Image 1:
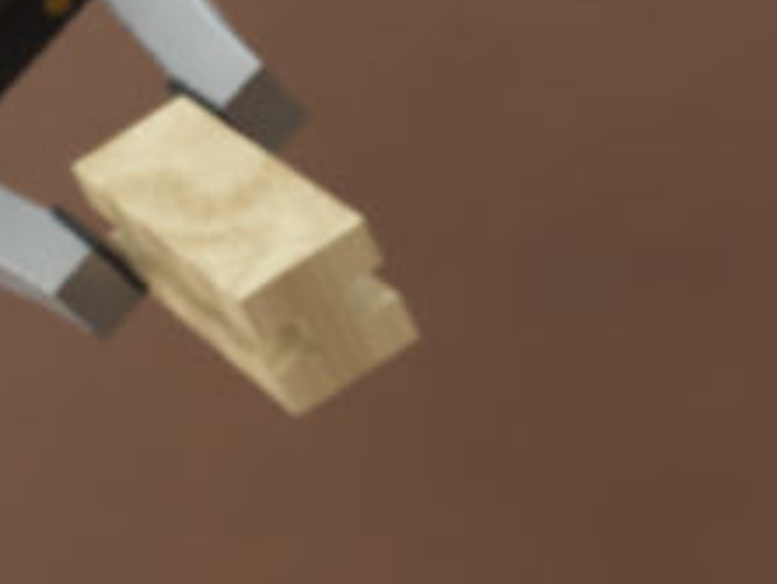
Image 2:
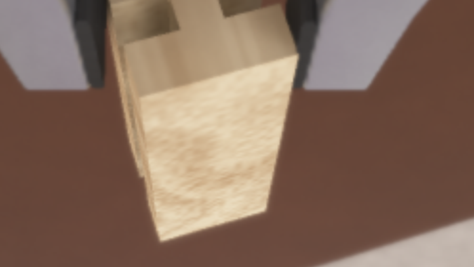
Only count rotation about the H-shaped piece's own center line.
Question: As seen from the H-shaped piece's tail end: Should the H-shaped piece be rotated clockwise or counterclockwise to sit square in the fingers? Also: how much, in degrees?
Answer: 17° clockwise
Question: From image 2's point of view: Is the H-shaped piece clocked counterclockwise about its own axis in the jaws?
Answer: Yes
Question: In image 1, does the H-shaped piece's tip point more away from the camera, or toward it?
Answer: Toward
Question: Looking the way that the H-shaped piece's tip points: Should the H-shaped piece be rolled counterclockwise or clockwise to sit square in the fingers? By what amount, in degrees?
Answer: 17° clockwise
